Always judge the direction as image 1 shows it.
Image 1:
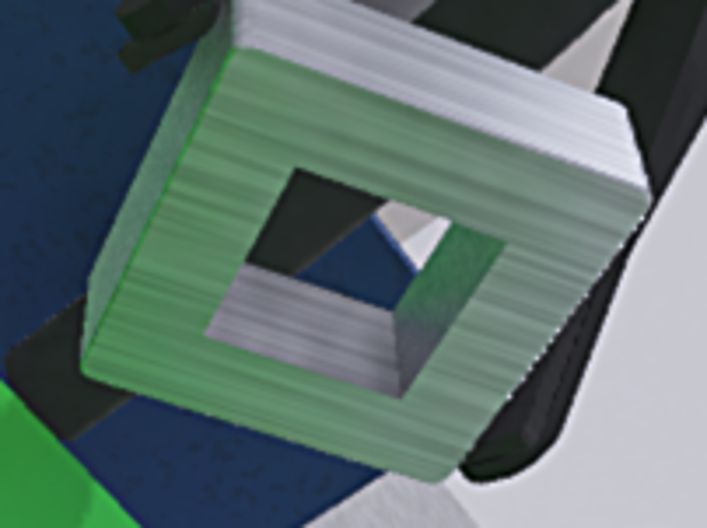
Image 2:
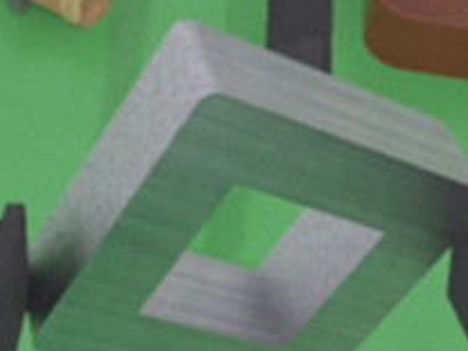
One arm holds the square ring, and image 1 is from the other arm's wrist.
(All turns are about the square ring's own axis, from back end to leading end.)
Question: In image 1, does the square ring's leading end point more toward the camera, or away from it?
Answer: Toward

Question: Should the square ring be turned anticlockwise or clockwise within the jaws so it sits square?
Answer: Clockwise

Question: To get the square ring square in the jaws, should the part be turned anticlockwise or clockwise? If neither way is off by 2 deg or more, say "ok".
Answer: Clockwise
